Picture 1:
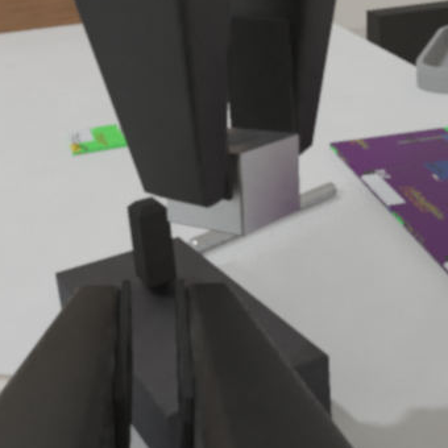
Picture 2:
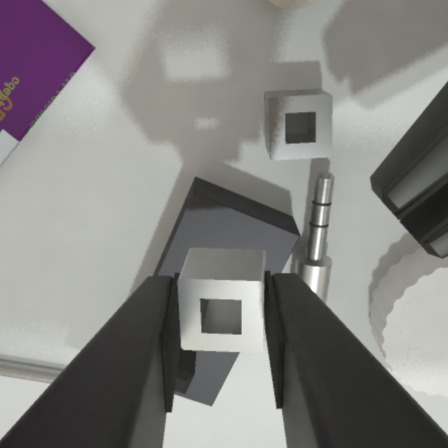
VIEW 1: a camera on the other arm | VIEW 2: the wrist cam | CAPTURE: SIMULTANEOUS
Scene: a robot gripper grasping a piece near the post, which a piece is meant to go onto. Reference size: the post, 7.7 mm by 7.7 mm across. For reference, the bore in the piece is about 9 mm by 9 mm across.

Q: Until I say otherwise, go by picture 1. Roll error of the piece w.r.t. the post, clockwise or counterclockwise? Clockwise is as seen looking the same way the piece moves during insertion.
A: counterclockwise
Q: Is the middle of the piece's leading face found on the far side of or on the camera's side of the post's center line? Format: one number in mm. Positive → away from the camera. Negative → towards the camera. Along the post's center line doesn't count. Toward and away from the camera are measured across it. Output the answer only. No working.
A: -36.5
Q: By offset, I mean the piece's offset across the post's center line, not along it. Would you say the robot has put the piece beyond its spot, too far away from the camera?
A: No
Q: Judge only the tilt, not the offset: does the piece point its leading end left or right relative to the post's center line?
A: left
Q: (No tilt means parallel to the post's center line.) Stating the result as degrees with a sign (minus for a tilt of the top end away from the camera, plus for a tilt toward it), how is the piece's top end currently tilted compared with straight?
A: -6°
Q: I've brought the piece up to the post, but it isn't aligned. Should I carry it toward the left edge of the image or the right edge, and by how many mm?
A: The left edge, 17.9 mm
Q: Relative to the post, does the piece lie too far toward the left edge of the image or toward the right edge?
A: It lies too far toward the right edge.
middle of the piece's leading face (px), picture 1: (234, 216)
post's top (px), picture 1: (146, 201)
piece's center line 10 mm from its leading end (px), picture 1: (231, 164)
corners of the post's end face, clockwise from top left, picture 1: (134, 200), (151, 196), (158, 201), (141, 206)
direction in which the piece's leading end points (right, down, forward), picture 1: [0.06, 0.97, 0.24]
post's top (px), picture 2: (177, 384)
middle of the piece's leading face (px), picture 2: (227, 281)
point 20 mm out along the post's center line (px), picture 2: (170, 438)
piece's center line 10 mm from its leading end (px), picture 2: (223, 304)
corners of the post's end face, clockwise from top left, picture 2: (172, 376), (186, 380), (181, 392), (167, 387)
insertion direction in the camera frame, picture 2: [-0.04, -0.33, 0.94]
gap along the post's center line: 9.6 mm
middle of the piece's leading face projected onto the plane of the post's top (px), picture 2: (227, 264)
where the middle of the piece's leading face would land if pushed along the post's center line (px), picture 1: (238, 262)
